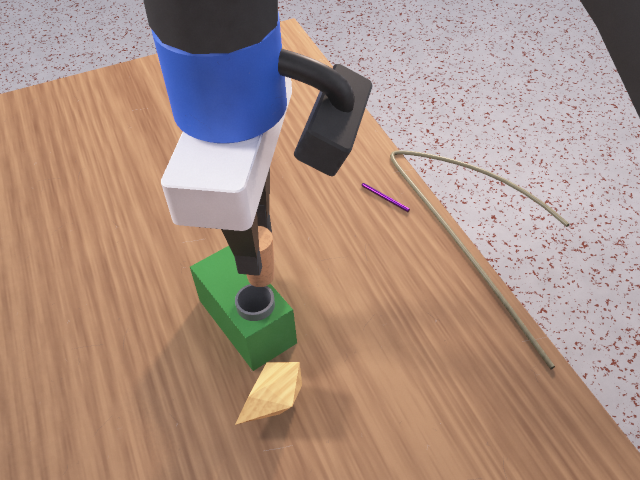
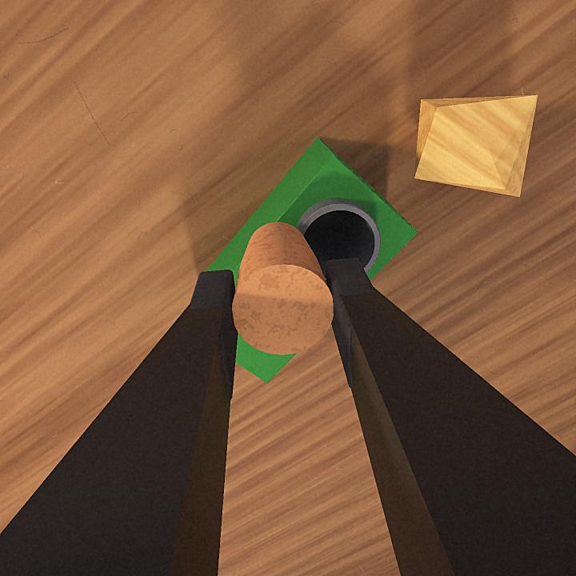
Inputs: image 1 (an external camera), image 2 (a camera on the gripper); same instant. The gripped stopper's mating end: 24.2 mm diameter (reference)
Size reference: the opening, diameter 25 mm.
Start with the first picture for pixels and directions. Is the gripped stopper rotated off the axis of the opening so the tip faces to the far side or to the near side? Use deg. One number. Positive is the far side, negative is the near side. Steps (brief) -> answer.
If it were straight, the gripped stopper would be seen about 39° from end-on
It's seen about 39° from end-on
Its tail end leans 39 - 39 = 0°
So: 0
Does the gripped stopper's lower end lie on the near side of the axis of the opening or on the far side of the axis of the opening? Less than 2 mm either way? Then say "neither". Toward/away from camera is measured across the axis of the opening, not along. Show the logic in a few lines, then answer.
The first picture: tip at (260, 276), opening at (254, 298)
The second picture: tip at (277, 250), opening at (338, 246)
Let g be the gap along the axis, d the offset away from the first picture's camera, and s the offset to the right in the first picture
s ≈ 7.7 mm
In the first picture it looks 15.3 mm out along the axis: 0.6 g + 0.8 d - 0.01 s = 15.3
In the second picture it looks -19.1 mm across the axis (right is positive): -1.0 d + 0.01 s = -19.1
Solving: g = 0.1 mm, d = 19.2 mm
So: Far side
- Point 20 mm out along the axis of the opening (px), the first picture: (251, 282)
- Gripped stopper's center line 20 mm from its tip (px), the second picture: (279, 274)
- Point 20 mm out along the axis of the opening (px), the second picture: (348, 269)
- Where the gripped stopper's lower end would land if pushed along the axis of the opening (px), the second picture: (277, 250)
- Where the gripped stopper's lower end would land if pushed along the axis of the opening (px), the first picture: (261, 276)
